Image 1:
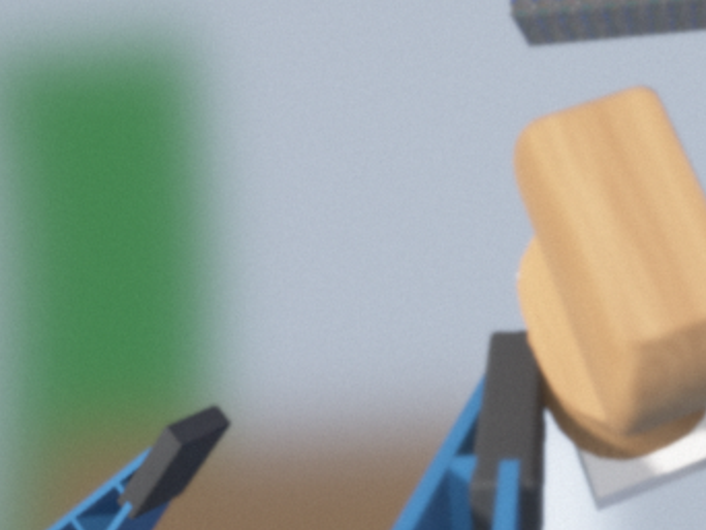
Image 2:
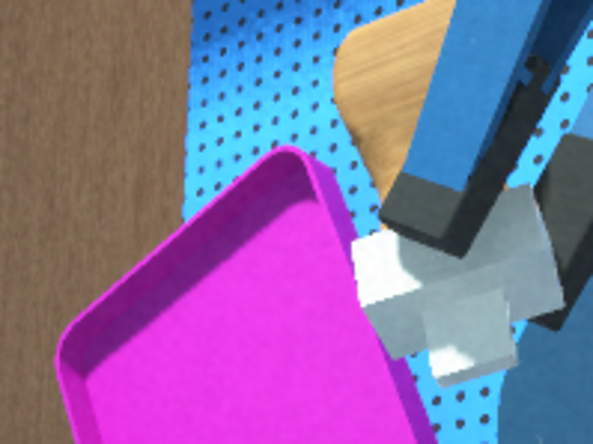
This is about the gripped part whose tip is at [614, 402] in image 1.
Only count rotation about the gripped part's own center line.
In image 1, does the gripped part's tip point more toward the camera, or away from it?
away
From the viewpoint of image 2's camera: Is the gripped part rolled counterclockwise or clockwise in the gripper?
clockwise
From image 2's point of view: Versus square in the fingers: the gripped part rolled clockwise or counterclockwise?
clockwise
